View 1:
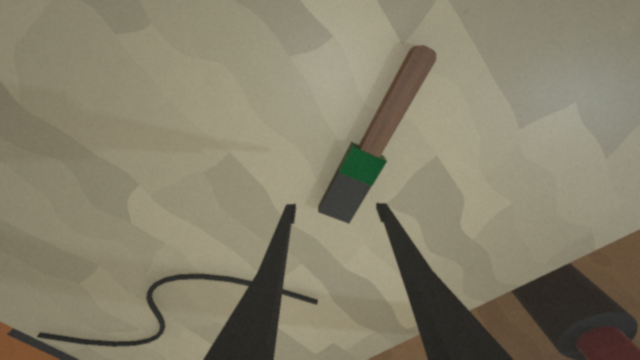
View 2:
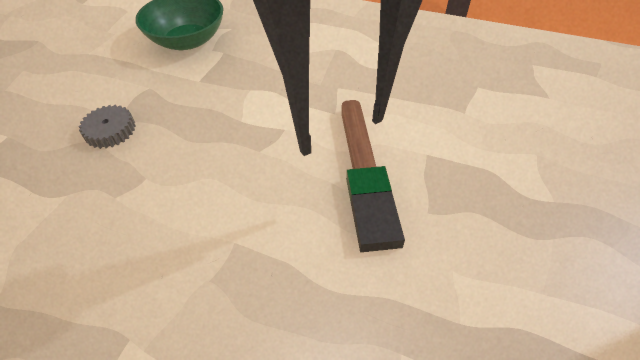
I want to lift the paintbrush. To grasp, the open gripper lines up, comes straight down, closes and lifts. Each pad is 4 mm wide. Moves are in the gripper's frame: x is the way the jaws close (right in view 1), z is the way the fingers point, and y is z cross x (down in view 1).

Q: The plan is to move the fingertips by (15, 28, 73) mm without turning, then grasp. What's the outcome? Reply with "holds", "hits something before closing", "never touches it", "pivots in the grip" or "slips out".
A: holds
